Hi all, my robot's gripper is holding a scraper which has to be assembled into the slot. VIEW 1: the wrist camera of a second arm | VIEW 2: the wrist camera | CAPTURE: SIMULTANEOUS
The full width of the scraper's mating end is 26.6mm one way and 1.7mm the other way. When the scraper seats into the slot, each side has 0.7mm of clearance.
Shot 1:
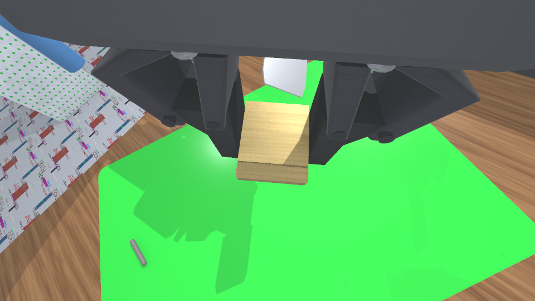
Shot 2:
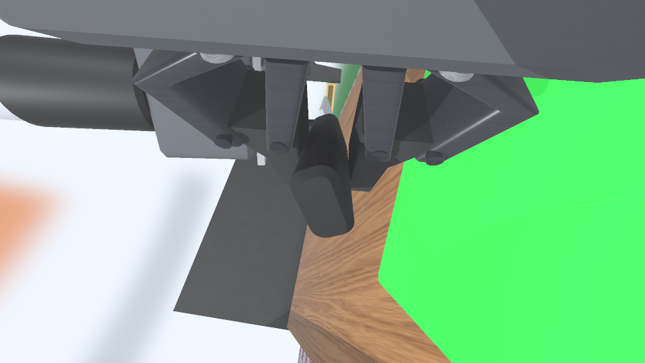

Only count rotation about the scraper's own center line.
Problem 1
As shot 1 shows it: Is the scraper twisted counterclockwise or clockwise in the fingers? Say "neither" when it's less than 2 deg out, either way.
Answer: clockwise
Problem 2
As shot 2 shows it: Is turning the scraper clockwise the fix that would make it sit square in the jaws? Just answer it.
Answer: yes
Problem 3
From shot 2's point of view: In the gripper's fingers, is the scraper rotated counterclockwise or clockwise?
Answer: counterclockwise
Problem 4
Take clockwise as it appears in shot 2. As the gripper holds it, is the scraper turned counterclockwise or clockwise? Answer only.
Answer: counterclockwise
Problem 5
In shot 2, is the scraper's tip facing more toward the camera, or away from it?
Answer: away
